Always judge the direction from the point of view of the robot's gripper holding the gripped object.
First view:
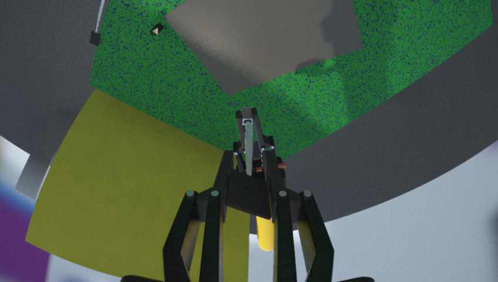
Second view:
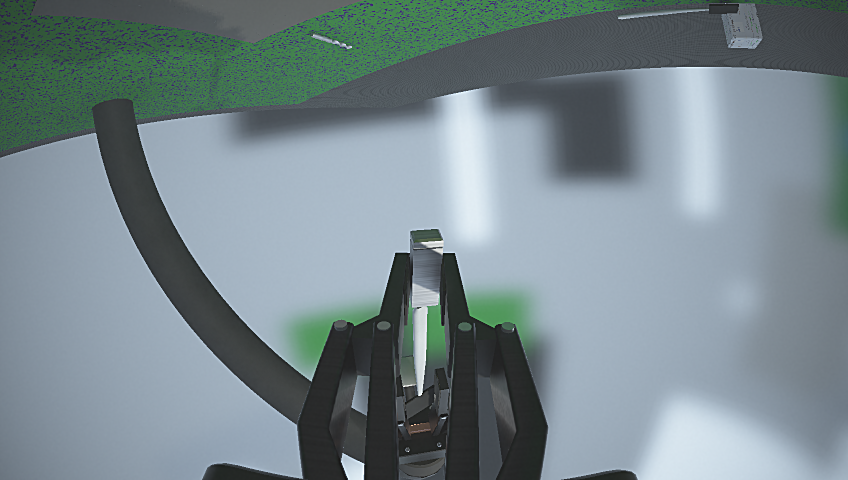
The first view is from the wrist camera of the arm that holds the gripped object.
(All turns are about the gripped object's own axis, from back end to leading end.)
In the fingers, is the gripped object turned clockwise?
yes
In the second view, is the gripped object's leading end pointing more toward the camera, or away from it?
toward
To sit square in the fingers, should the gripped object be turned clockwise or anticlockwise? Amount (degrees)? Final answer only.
anticlockwise, 25°
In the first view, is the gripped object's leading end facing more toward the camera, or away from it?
away
